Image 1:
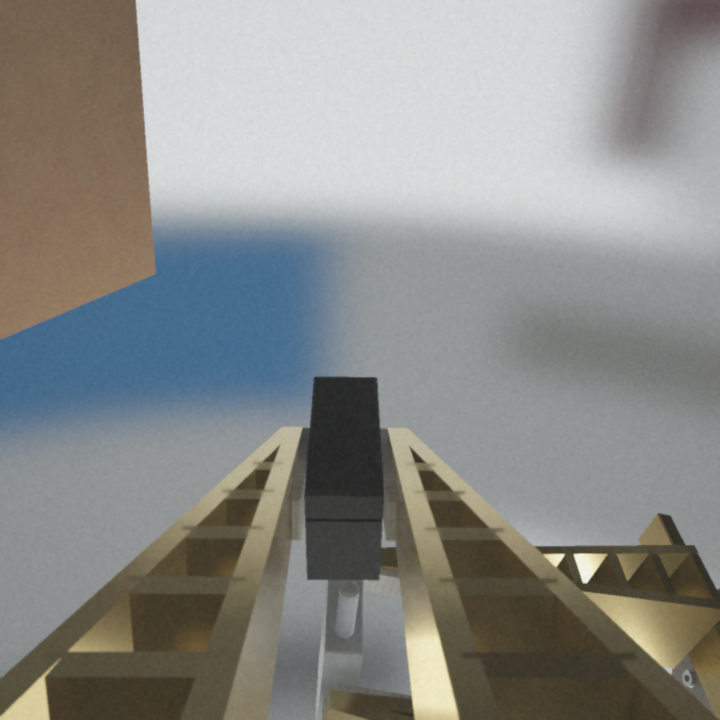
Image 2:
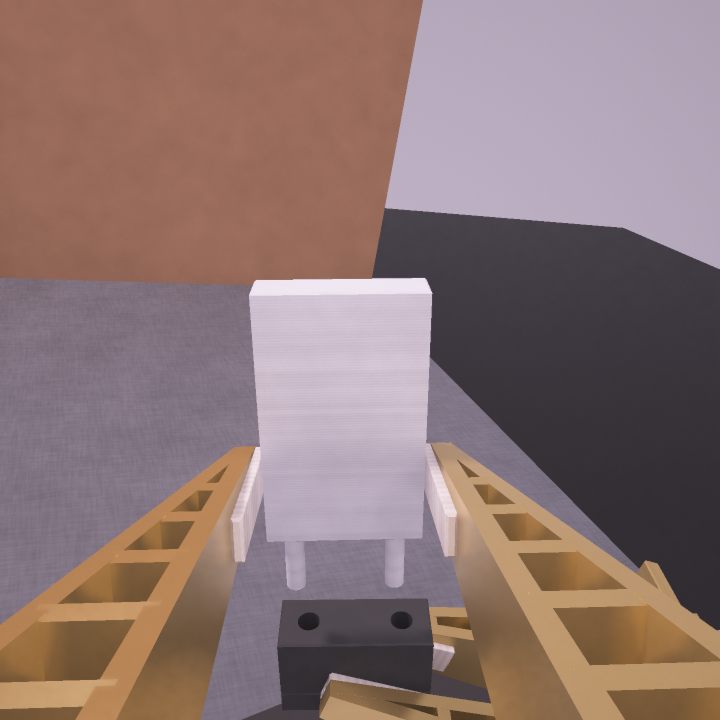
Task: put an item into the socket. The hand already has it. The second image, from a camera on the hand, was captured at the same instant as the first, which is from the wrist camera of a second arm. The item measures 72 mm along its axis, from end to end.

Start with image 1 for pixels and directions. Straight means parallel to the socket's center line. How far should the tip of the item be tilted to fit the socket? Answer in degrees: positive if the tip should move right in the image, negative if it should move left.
-4°
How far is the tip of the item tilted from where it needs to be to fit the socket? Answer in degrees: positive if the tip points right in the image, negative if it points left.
+4°
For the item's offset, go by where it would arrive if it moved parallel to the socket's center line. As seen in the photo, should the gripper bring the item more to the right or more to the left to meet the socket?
It should bring it more to the left.
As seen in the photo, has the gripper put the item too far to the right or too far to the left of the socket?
It has put it too far to the right.
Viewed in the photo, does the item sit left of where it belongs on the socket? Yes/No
No
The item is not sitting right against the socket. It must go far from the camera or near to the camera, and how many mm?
Near to the camera, by 2.2 mm.
